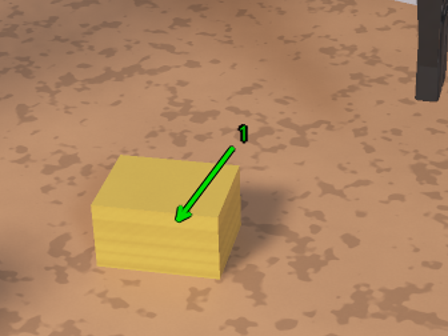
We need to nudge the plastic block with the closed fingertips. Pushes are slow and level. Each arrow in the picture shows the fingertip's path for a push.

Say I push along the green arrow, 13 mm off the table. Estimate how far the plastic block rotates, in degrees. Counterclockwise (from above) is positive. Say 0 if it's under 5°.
-32
